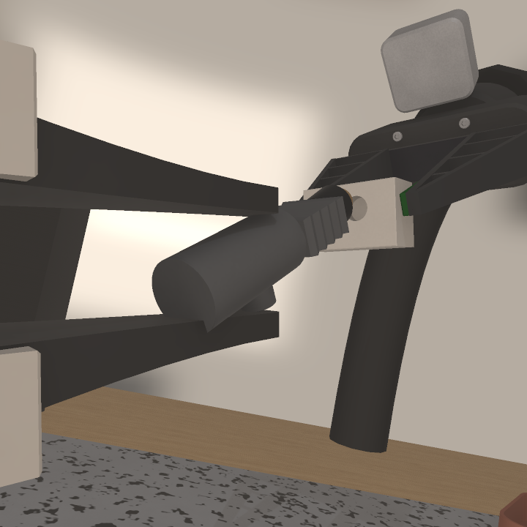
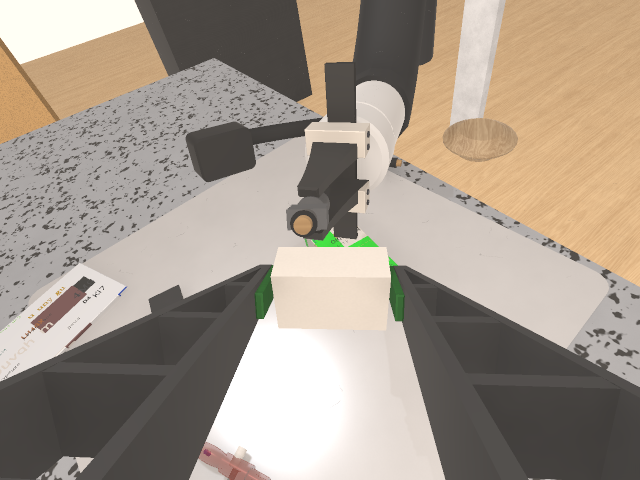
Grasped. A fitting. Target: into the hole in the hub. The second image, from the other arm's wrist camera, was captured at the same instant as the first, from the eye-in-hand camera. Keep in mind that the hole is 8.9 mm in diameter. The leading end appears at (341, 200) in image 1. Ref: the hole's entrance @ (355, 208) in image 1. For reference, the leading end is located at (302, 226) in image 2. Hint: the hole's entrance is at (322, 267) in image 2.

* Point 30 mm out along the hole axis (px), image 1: (310, 200)
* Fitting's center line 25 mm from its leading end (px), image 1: (298, 227)
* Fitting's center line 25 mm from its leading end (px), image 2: (308, 216)
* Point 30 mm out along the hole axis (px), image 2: (325, 222)
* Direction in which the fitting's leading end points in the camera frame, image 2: [-0.08, 0.23, -0.97]
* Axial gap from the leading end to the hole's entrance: 28.9 mm
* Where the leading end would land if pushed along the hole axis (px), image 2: (294, 269)
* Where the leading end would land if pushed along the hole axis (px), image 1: (382, 208)
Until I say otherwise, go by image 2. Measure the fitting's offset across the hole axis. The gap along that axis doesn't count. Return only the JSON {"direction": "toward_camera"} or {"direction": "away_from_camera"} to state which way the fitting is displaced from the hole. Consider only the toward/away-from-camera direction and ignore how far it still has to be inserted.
{"direction": "away_from_camera"}
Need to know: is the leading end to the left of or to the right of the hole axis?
Left
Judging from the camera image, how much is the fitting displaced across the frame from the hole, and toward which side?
9.7 mm toward the left
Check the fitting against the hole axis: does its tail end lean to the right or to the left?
Right
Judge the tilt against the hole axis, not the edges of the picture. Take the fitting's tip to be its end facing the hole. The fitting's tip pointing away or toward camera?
toward
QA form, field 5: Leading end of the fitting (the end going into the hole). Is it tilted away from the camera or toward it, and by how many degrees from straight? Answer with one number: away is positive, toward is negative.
-21°
